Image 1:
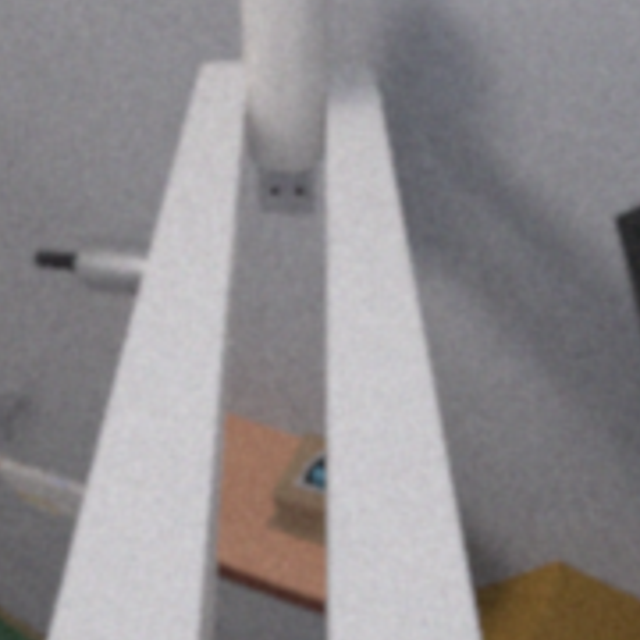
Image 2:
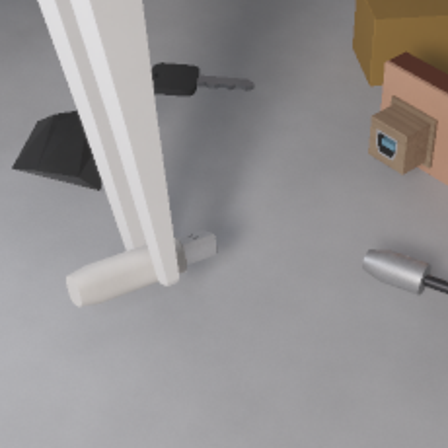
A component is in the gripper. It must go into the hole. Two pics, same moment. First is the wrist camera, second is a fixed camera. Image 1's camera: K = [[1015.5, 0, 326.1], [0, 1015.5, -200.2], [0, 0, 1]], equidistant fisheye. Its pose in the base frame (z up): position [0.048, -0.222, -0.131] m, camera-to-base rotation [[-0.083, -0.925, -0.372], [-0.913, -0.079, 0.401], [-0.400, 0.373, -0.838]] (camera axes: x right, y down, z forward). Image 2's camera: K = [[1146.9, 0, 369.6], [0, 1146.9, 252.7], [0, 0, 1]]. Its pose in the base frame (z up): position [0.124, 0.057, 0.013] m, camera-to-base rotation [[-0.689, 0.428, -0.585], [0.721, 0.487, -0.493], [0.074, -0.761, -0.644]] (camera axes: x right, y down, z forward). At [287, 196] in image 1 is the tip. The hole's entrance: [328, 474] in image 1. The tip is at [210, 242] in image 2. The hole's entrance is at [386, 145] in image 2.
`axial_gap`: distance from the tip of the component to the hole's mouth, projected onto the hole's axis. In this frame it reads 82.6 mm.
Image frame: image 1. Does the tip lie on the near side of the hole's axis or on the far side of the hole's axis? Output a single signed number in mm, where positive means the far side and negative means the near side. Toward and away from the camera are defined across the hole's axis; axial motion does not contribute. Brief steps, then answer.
Image 1: tip at [287, 196], hole at [328, 474]
Image 2: tip at [210, 242], hole at [386, 145]
Let g be the gap along the axis, d the offset away from image 1's camera, and s the offset to the right in image 1
s ≈ 0.7 mm
In image 1 it looks 42.0 mm out along the axis: 0.51 g + 0.86 d = 42.0
In image 2 it looks 64.5 mm out along the axis: 0.78 g + 0.17 d + 0.61 s = 64.5
Solving: g = 82.1 mm, d = 0.1 mm
=> 0.1
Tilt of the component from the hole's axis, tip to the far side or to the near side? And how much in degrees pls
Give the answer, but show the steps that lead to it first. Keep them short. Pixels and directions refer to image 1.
If it were straight, the component would be seen about 46° from end-on
It's seen about 40° from end-on
Its tail end leans 46 - 40 = 6° to the near side, so its tip points to the far side
=> 6° to the far side
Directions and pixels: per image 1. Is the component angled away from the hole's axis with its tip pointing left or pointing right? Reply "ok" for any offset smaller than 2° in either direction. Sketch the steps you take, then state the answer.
Tip at [287, 196]
30 mm back along its center line: [286, 49]
If it were straight, that would be at [263, 34]
The difference has a component of 20.1 px right
At about 7.66 px/mm, that's 20.1 / 7.66 = 2.6 mm
Its tail end leans asin(2.6 / 30) = 5° that way, so its tip points left
=> left
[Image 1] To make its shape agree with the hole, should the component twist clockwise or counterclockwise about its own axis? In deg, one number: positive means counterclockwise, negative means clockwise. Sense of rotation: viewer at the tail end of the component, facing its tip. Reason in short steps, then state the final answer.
Across its tip, its midline runs from [260, 195] to [314, 196]
Matched to the hole, that would run from [263, 187] to [312, 205]
So it's rolled about 24° counterclockwise
=> -24
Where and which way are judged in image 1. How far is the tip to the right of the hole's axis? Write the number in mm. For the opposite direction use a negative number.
0.7
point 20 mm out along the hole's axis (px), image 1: [319, 424]
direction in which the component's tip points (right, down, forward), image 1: [-0.02, 0.88, 0.47]
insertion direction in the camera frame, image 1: [0.08, 0.92, 0.37]
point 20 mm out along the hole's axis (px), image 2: [347, 167]
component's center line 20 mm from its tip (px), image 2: [156, 261]
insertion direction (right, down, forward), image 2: [0.69, -0.43, 0.58]
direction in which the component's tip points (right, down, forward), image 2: [0.78, -0.31, 0.55]
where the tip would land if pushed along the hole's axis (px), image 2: [385, 146]
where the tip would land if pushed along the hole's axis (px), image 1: [332, 472]
